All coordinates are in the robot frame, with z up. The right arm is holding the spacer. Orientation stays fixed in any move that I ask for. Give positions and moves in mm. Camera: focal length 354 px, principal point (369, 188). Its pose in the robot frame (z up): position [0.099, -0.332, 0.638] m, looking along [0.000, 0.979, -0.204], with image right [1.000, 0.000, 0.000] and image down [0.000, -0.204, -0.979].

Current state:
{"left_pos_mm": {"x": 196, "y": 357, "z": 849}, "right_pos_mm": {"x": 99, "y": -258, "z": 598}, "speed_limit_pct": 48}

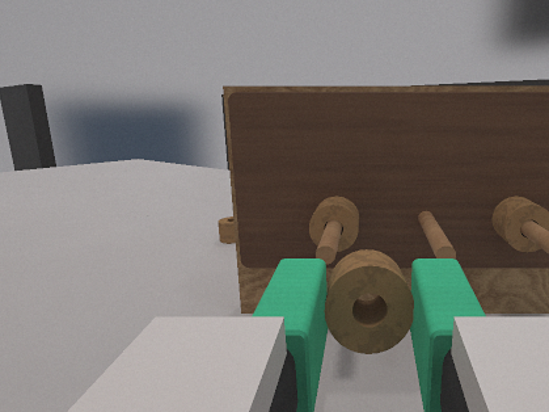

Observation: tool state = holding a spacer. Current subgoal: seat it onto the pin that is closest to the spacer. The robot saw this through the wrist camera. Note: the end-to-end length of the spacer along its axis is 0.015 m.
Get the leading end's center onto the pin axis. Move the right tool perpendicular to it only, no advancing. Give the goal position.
{"x": 86, "y": -258, "z": 597}

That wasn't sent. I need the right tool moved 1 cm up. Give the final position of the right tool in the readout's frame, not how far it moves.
{"x": 99, "y": -258, "z": 608}

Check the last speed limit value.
48%
